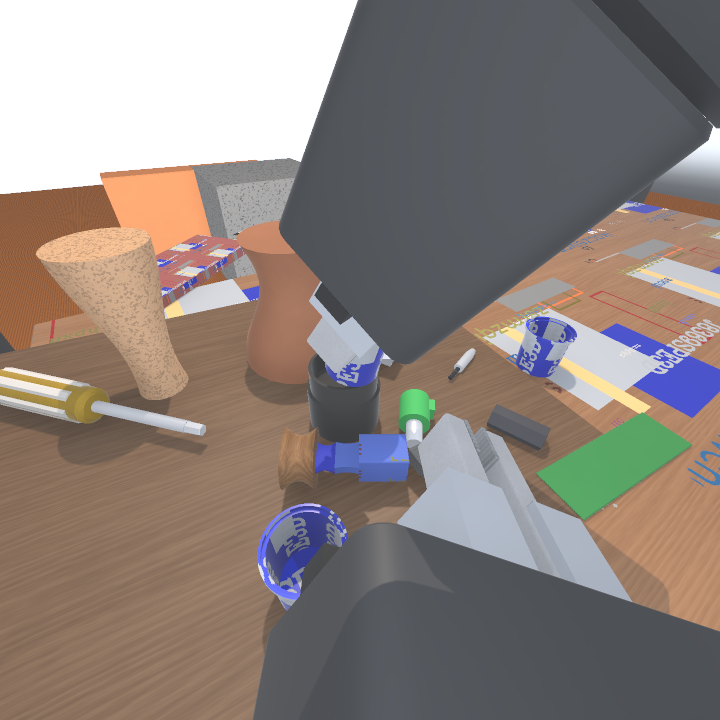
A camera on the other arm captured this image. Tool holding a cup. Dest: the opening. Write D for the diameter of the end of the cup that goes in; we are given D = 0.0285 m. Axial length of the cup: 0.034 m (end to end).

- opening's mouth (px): (343, 365)
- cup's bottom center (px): (352, 366)
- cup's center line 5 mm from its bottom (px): (353, 360)
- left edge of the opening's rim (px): (311, 365)
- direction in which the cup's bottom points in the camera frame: [-0.15, 0.71, 0.68]
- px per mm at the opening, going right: 1.7
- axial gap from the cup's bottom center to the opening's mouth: 7 mm
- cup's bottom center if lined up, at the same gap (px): (343, 356)
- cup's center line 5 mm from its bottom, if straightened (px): (351, 359)
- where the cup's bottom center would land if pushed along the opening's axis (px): (352, 375)
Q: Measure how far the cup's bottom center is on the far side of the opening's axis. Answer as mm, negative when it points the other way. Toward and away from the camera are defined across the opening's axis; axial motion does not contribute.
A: -9
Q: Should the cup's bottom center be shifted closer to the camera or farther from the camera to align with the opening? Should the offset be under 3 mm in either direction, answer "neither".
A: farther
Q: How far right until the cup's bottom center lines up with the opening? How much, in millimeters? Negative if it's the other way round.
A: -5
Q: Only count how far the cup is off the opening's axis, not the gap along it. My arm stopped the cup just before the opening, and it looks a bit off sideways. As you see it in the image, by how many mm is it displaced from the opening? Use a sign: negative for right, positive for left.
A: -5 mm
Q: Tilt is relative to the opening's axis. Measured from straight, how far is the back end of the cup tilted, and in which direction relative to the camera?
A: 5°, toward the camera
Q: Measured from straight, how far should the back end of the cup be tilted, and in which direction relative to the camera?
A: 5°, away from the camera
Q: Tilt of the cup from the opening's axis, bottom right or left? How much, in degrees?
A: left, 8°
